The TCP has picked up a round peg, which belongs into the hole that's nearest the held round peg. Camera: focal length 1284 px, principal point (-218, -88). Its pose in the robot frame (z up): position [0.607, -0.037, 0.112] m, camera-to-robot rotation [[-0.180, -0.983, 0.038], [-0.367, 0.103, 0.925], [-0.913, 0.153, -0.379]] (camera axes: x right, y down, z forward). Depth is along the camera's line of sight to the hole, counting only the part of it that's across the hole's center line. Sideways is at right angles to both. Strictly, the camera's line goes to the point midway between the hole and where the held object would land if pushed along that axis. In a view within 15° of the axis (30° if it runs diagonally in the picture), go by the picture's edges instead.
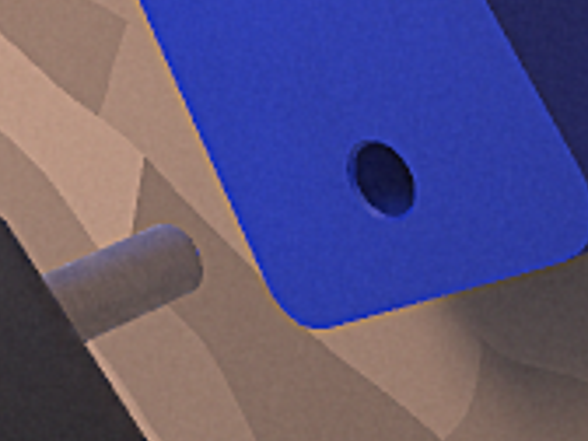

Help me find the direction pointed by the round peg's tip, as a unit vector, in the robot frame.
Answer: [0.05, 0.12, -0.99]
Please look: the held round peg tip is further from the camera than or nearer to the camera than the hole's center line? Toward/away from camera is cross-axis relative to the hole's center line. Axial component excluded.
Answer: nearer
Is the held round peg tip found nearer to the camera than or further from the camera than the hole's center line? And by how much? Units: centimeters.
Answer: 0.7 cm nearer
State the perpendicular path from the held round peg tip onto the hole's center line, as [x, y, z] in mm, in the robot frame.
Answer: [-1.2, 6.6, 0.0]
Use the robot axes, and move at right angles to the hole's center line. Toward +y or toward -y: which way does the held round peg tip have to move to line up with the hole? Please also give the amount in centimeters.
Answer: 0.7 cm +y
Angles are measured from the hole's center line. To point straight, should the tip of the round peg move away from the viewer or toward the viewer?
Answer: toward
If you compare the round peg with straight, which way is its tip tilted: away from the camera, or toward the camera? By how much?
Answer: Away from the camera, 6 degrees
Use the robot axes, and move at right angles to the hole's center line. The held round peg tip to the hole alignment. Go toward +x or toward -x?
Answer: -x
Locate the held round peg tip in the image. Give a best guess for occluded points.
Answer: (180, 255)
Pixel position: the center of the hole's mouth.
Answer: (380, 180)
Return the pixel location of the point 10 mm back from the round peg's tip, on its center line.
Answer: (87, 297)
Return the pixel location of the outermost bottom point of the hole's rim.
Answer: (396, 216)
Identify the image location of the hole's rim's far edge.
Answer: (355, 188)
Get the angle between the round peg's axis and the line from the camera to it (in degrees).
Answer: 49
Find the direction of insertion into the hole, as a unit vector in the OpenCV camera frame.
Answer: [0.91, -0.15, 0.38]
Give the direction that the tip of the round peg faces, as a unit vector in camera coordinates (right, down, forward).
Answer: [0.85, -0.18, 0.49]
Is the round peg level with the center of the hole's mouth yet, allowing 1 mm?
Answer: no
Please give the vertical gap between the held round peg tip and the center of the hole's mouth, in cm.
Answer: 2.8
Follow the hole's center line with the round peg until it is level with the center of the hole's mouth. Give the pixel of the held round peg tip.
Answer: (436, 173)
